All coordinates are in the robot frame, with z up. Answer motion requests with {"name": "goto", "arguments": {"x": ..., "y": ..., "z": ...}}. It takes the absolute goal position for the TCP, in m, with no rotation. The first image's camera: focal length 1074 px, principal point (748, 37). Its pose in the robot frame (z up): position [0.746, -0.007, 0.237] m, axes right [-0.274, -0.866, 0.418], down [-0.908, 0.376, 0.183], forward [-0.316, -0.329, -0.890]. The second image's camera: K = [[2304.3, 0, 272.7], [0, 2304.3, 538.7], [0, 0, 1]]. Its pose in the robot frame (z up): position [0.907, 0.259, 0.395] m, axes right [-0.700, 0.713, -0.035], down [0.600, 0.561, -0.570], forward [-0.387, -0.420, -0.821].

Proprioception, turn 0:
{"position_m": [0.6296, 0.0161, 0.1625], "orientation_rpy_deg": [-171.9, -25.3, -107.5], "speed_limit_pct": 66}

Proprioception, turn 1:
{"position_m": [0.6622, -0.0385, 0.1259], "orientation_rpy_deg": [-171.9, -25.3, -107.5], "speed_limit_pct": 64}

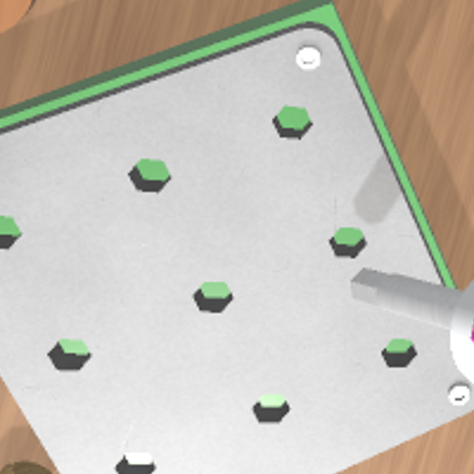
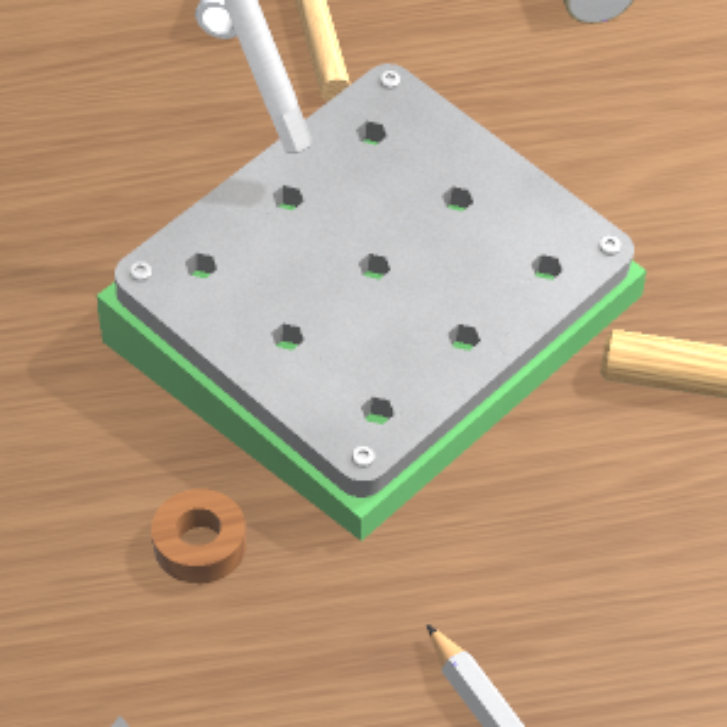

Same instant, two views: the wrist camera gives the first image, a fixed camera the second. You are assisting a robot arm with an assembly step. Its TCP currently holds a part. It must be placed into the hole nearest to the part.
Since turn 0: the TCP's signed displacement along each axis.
[0.0326, -0.0546, -0.0366]
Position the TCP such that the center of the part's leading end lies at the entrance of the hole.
{"name": "goto", "arguments": {"x": 0.6665, "y": -0.0382, "z": 0.1136}}
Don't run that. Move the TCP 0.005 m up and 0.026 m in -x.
{"name": "goto", "arguments": {"x": 0.6362, "y": -0.0385, "z": 0.1309}}
